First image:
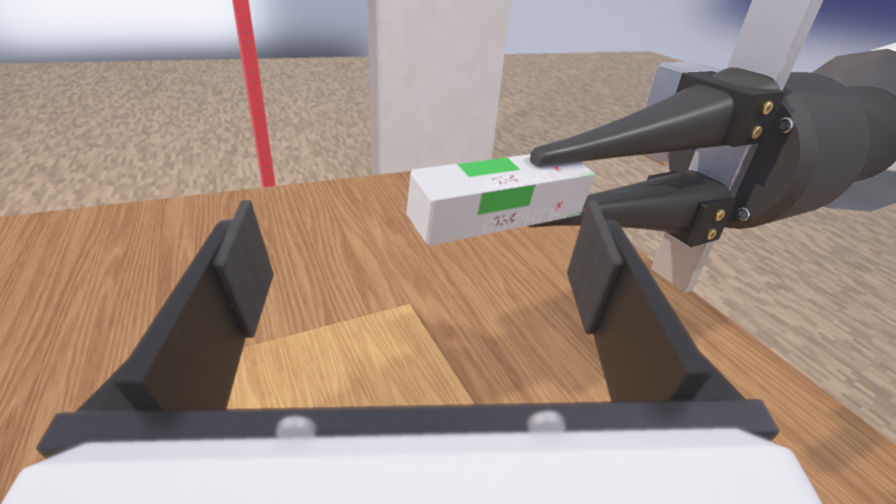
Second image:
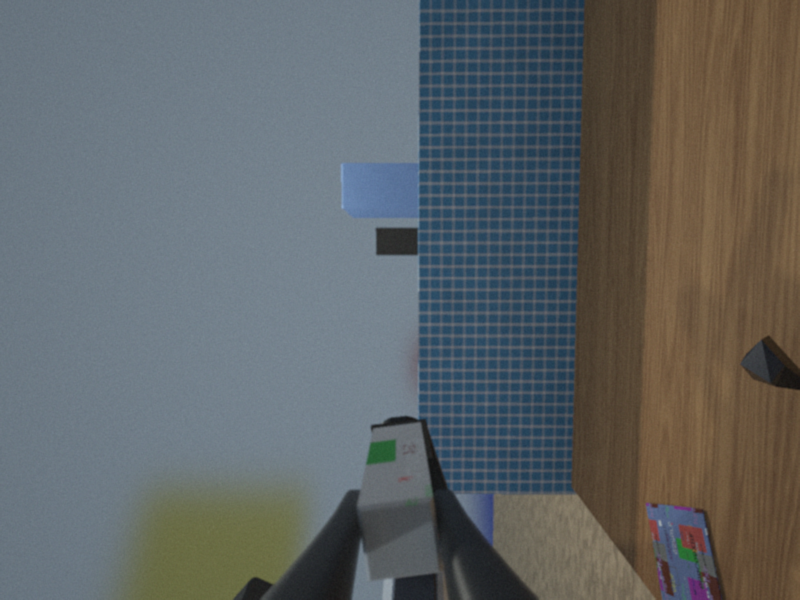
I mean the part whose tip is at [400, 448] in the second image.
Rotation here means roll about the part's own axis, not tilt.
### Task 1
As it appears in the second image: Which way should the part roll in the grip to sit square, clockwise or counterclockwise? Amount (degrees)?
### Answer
Clockwise, 8°
